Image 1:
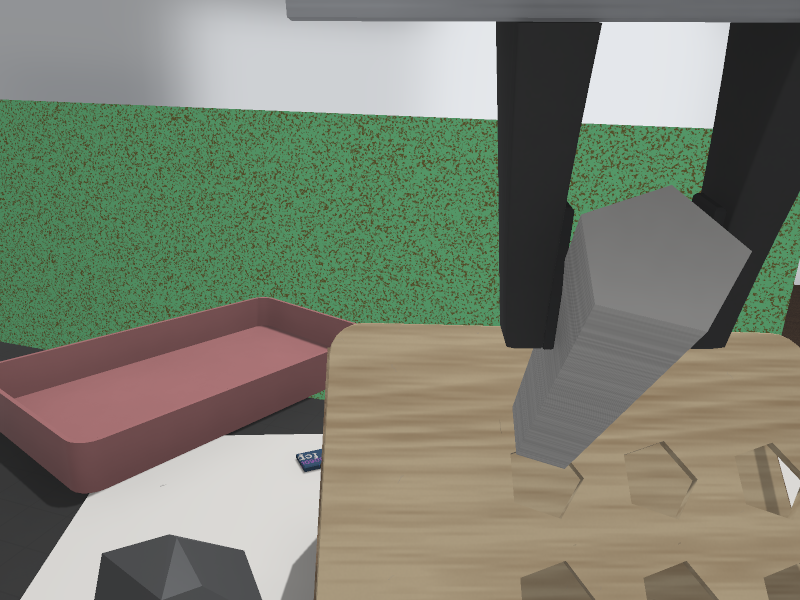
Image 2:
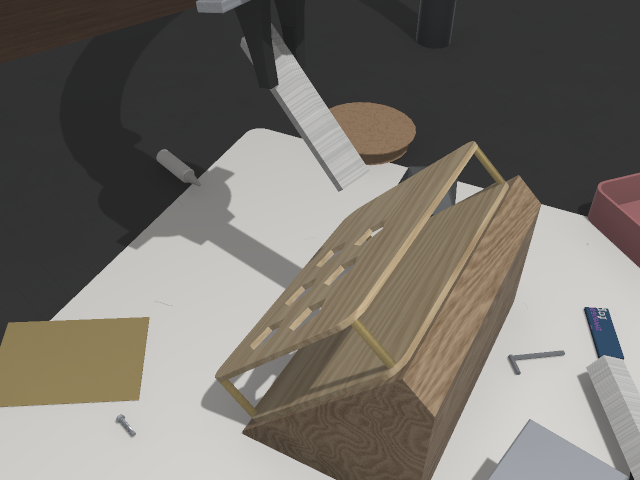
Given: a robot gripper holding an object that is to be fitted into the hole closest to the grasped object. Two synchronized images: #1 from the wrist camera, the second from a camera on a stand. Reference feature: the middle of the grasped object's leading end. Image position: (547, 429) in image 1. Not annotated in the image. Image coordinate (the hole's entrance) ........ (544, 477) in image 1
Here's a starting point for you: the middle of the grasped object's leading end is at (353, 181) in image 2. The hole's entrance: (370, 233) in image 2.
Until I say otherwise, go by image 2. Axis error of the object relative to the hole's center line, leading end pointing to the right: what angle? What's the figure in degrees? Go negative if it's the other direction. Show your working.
Leading end at (353, 181)
50 mm back along its center line: (308, 113)
If it were straight, that would be at (301, 118)
The difference has a component of 8.2 px to the right
At about 1.65 px/mm, that's 8.2 / 1.65 = 5.0 mm
Its tail end leans asin(5.0 / 50) = 6° that way, so its leading end points to the left
Answer: -6

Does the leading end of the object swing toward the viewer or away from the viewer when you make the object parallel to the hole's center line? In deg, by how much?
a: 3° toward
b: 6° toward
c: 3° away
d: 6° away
d

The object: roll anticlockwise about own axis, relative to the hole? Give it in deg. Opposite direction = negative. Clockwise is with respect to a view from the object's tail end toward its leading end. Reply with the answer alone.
0
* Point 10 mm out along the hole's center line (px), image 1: (553, 473)
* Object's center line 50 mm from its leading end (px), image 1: (579, 380)
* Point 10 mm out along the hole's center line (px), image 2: (360, 220)
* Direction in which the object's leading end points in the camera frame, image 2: [0.56, 0.83, 0.06]
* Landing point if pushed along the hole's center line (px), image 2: (385, 220)
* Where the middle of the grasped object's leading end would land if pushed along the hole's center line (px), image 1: (521, 449)

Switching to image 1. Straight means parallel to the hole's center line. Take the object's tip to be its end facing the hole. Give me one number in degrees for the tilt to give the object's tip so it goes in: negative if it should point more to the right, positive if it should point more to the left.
+8°

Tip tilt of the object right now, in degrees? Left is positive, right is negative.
-8°
